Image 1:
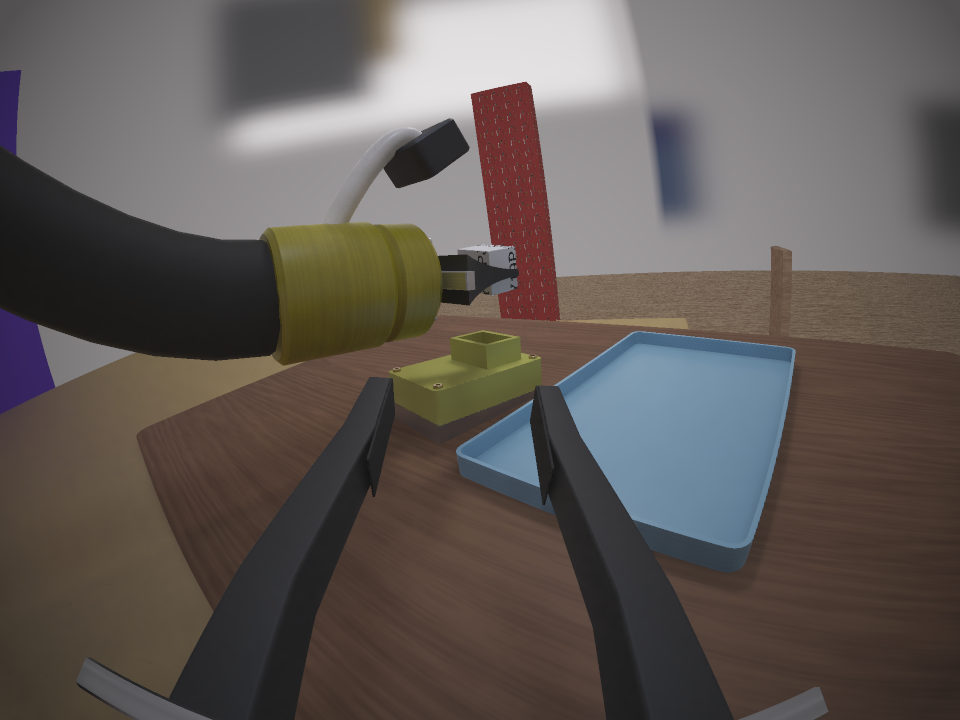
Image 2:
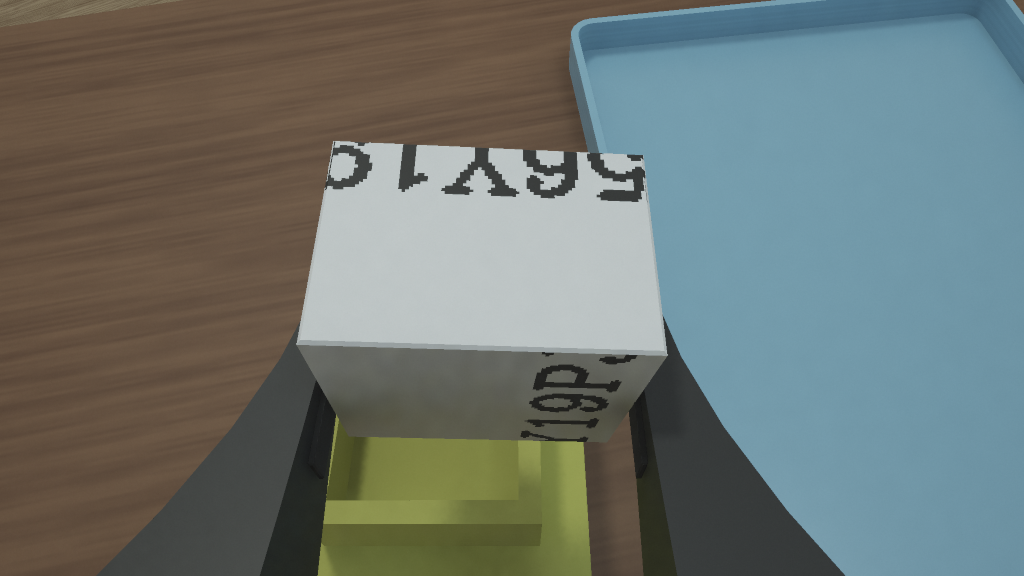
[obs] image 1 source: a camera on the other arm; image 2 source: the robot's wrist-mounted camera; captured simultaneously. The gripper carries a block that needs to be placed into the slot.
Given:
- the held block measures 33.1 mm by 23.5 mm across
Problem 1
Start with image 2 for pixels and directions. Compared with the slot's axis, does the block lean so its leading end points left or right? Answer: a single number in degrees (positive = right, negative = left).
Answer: -3
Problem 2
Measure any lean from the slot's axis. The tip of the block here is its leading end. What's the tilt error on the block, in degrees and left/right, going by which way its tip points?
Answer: 3° left
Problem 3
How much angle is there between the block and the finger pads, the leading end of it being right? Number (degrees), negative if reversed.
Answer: -5
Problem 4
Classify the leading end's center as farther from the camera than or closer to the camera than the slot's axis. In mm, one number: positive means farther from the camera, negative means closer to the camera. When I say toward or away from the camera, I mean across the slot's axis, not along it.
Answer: -6.1
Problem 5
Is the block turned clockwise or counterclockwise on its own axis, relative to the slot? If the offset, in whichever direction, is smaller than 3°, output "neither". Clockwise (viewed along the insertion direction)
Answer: neither
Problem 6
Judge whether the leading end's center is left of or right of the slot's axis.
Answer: Right
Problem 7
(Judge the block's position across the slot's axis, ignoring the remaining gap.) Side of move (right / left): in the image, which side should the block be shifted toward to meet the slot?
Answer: Left
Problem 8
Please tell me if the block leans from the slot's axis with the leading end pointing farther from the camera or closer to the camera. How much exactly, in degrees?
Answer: Farther, 6°
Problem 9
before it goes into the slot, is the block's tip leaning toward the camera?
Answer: no
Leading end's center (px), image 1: (489, 289)
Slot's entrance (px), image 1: (484, 337)
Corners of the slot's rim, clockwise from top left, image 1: (457, 337), (482, 331), (512, 337), (486, 343)
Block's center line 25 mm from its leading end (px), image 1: (486, 253)
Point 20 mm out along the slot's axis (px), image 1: (482, 310)
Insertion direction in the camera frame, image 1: [0.07, 0.97, 0.24]
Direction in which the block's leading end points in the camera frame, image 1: [0.08, 0.93, 0.35]
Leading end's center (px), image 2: (481, 356)
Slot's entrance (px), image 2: (427, 434)
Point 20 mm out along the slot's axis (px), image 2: (411, 388)
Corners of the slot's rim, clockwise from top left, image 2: (346, 375), (518, 374), (518, 500), (325, 500)
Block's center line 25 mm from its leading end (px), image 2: (486, 260)
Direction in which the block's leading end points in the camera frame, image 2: [-0.06, 0.48, 0.88]
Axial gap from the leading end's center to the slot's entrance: 36.6 mm
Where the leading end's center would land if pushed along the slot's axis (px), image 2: (492, 449)
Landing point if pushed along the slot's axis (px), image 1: (492, 340)
